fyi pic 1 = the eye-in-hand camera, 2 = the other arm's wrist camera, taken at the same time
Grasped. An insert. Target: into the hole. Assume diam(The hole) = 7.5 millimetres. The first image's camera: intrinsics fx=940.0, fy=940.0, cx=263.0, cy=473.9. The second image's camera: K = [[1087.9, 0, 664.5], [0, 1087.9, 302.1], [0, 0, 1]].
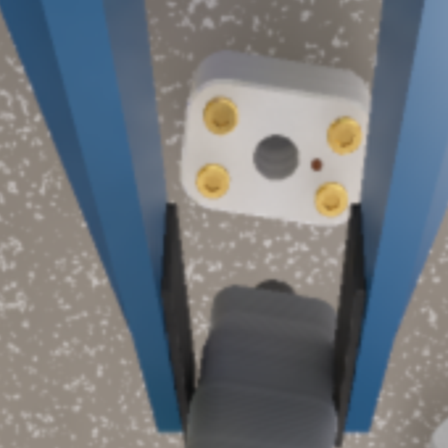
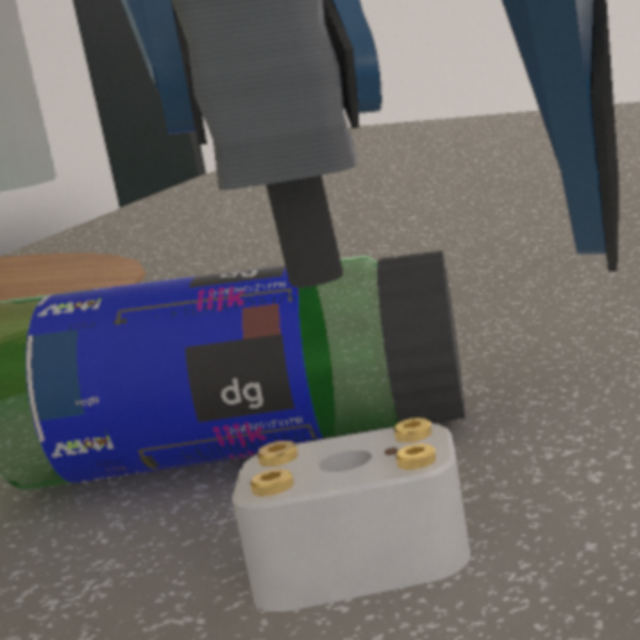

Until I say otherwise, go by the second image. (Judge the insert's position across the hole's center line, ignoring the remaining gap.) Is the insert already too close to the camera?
Yes
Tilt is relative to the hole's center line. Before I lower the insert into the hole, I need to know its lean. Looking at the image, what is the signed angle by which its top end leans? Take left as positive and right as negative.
3°
